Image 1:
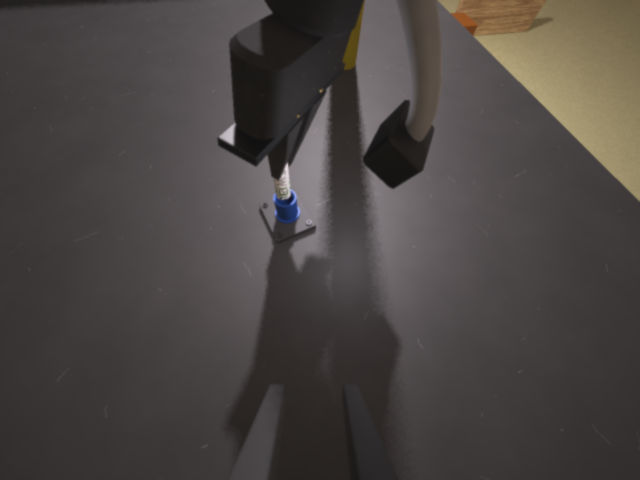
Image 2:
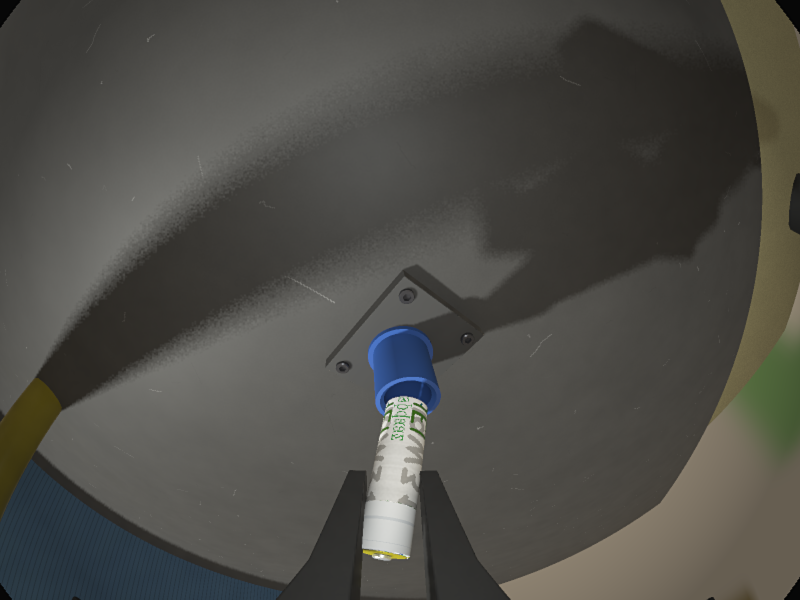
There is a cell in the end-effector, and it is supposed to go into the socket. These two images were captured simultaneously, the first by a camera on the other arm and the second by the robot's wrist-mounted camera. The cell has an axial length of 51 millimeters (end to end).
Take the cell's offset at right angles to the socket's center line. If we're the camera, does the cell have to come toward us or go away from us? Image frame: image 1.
toward us
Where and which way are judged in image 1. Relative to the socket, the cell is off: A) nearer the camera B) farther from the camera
B
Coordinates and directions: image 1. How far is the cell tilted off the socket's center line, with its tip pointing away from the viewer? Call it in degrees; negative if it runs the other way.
-15.1
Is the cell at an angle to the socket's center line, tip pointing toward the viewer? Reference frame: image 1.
yes
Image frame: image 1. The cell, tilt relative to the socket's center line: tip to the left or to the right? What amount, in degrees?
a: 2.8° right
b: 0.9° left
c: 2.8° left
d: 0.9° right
c
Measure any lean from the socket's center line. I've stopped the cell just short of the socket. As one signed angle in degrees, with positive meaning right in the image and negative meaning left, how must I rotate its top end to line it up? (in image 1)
-2.8°
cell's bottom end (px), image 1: (283, 195)
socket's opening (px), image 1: (284, 197)
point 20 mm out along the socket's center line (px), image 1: (282, 183)
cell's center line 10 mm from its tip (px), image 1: (282, 186)
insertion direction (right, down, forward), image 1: [-0.01, 0.45, 0.89]
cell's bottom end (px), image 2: (407, 408)
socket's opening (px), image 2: (408, 400)
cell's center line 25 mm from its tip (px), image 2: (396, 474)
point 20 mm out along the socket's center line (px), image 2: (416, 448)
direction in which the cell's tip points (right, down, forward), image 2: [0.14, -0.58, 0.80]
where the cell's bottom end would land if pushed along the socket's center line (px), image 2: (406, 404)
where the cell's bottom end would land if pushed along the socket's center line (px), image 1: (283, 196)
